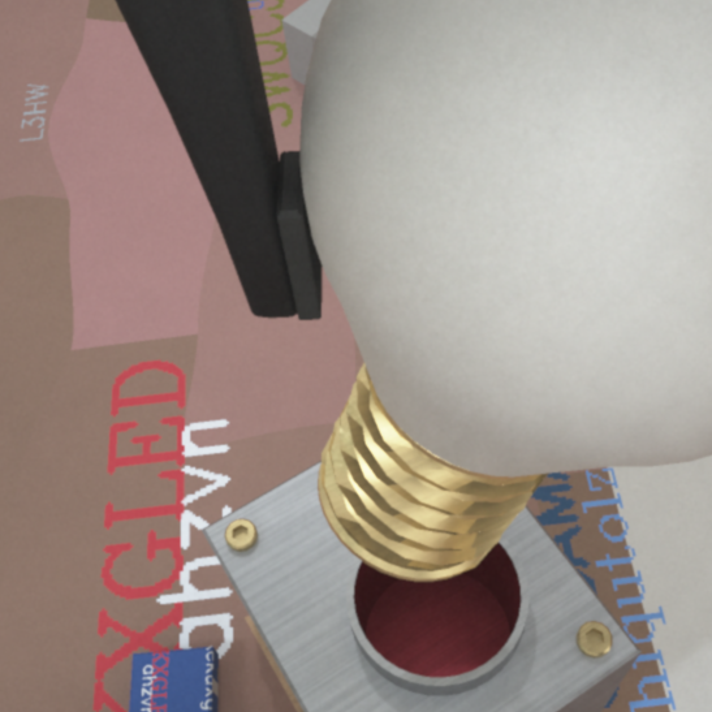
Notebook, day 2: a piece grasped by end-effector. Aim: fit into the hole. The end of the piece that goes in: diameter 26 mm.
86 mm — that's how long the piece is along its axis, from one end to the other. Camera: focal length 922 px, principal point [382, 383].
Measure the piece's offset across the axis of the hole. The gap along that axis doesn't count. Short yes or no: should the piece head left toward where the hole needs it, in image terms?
No

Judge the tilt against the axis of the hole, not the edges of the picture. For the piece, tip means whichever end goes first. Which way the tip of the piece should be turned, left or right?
It should be turned to the right.

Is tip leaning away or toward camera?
toward

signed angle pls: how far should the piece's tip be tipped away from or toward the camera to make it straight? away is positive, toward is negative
+8°

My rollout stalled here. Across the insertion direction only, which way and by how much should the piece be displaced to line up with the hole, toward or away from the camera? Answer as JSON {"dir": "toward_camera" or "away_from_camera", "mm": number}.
{"dir": "toward_camera", "mm": 3}

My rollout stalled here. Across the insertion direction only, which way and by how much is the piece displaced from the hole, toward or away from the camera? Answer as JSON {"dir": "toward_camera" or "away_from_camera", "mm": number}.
{"dir": "away_from_camera", "mm": 3}

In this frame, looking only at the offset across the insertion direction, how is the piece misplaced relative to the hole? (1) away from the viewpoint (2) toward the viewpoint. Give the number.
1
